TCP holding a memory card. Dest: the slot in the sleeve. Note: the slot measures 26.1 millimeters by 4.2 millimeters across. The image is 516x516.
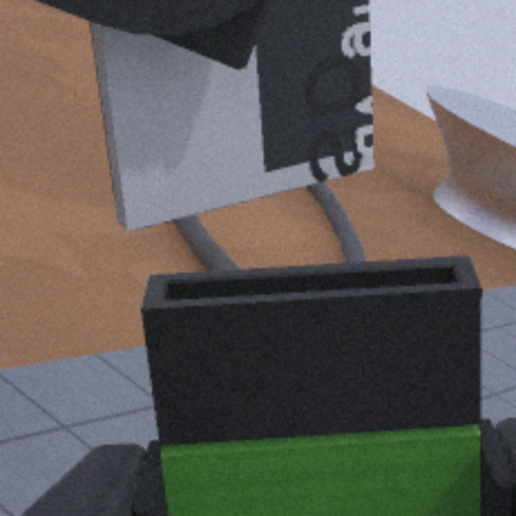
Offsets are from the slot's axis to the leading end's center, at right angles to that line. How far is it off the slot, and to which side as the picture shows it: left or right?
4.6 mm to the left

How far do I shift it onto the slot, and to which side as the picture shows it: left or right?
4.6 mm to the right

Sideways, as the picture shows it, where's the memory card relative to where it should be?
Too far left

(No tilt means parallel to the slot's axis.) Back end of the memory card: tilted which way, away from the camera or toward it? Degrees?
Toward the camera, 2°

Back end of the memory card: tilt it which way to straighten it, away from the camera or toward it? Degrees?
Away from the camera, 2°

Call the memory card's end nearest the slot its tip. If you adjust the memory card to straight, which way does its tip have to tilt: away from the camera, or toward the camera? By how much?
Toward the camera, 2 degrees

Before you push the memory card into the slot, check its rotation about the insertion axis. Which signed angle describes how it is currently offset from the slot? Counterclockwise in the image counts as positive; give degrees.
+30°

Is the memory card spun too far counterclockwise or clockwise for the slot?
Counterclockwise

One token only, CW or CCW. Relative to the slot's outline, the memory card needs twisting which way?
CW
